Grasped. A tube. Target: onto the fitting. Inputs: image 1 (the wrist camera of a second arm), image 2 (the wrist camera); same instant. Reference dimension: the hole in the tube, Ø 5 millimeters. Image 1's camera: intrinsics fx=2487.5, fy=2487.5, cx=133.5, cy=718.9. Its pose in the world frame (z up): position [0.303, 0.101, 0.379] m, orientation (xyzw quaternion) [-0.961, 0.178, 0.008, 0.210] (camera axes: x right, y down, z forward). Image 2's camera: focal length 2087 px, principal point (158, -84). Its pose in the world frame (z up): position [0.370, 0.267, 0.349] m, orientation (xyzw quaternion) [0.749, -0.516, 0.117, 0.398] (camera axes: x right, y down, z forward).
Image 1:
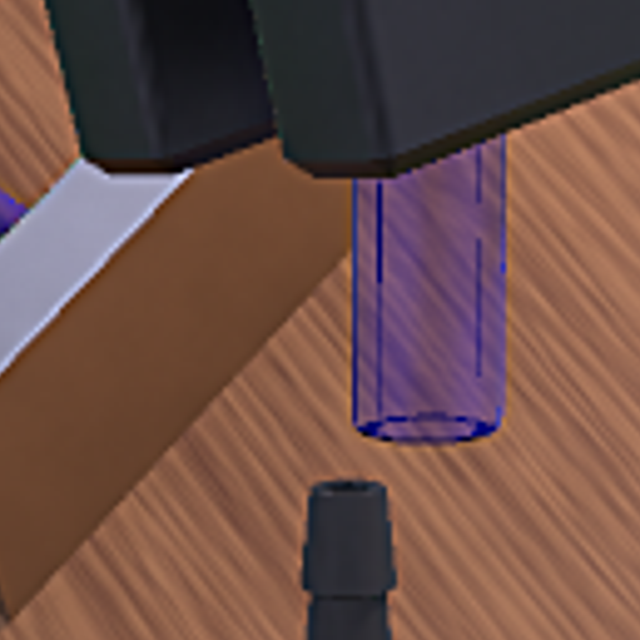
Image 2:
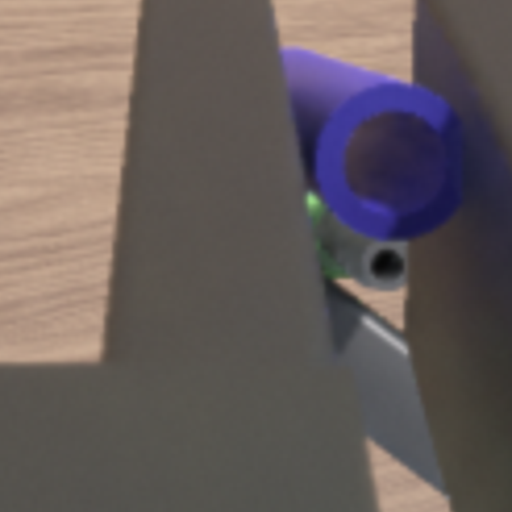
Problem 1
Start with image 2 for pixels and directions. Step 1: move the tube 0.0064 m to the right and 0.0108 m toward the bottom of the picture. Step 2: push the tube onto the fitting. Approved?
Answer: Yes. It's already straight, so go ahead.
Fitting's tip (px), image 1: (348, 488)
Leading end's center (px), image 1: (427, 429)
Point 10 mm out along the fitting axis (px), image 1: (348, 270)
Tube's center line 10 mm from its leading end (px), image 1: (428, 229)
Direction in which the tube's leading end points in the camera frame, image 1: [0.03, 0.95, 0.32]
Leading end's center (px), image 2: (291, 103)
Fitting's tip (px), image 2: (387, 265)
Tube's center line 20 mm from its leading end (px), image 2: (332, 127)
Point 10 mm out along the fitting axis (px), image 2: (413, 287)
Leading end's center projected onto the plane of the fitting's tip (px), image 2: (291, 103)
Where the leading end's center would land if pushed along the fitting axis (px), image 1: (427, 432)
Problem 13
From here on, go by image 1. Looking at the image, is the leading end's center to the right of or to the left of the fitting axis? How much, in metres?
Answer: Right, 0.0038 m
